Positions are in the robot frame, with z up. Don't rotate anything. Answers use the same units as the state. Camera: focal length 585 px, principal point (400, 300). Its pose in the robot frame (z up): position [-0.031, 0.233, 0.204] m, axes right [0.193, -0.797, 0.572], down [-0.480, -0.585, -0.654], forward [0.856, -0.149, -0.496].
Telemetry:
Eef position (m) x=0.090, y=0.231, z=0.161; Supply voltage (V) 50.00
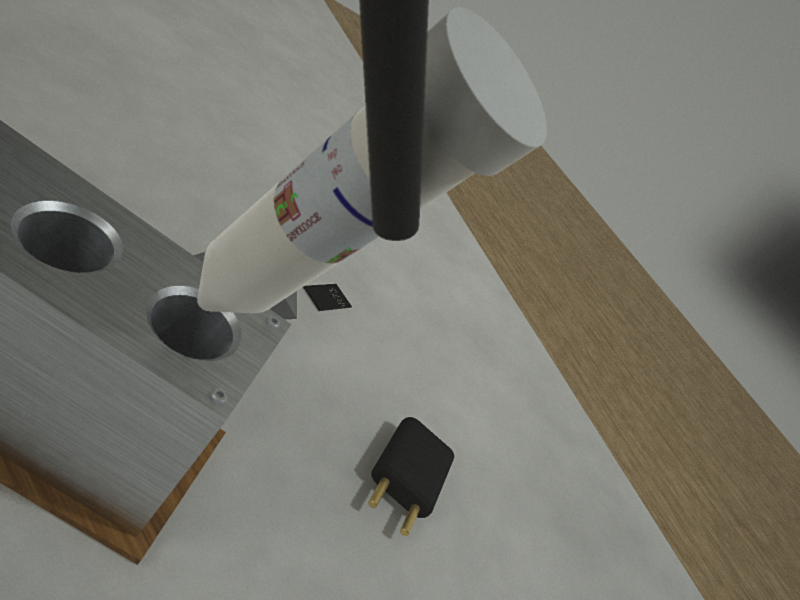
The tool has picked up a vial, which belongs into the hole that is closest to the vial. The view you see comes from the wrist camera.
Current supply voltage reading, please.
50.00 V
